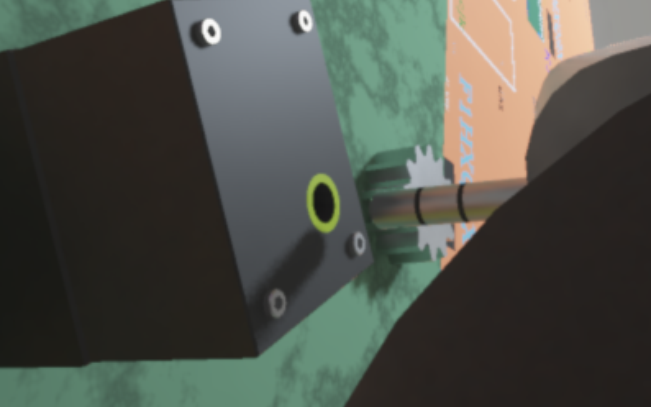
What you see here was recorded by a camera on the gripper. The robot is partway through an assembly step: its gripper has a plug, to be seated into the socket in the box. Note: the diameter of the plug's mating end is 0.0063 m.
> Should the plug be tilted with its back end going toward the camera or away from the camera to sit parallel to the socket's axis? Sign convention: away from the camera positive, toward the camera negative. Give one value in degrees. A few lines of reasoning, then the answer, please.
If it were straight, the plug would be seen about 61° from end-on
It's seen about 61° from end-on
Its back end leans 61 - 61 = 0°
=> 0
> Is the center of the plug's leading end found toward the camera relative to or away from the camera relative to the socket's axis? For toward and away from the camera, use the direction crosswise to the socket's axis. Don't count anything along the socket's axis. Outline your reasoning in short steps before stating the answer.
Tip at (375, 210), socket at (323, 202)
Gap along the axis ≈ 6.5 mm
Pushed straight in, it lands at (343, 214)
Its miss has a component of 18.2 px away from the camera
Scale that way ≈ 3.13 px/mm
Offset = 18.2 / 3.13 = 5.8 mm
=> away
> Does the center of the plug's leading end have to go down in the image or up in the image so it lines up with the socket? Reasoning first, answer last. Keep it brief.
Tip at (375, 210), socket at (323, 202)
Gap along the axis ≈ 6.5 mm
Pushed straight in, it lands at (343, 214)
Its miss has a component of 14.4 px down in the image
Scale that way ≈ 5.88 px/mm
Offset = 14.4 / 5.88 = 2.4 mm
=> up
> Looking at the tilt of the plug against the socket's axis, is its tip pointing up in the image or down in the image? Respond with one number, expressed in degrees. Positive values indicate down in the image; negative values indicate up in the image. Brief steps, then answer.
Tip at (375, 210)
20 mm back along its center line: (484, 201)
If it were straight, that would be at (483, 196)
The difference has a component of 5.0 px down in the image
At about 6.4 px/mm, that's 5.0 / 6.4 = 0.8 mm
Its back end leans asin(0.8 / 20) = 2° that way, so its tip points up in the image
=> -2
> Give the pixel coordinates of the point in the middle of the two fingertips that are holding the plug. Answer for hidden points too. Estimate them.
(585, 179)
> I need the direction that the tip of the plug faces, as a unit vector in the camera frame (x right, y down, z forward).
[-0.88, 0.17, 0.45]
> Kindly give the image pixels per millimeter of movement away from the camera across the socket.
3.3
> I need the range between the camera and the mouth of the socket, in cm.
12.2 cm
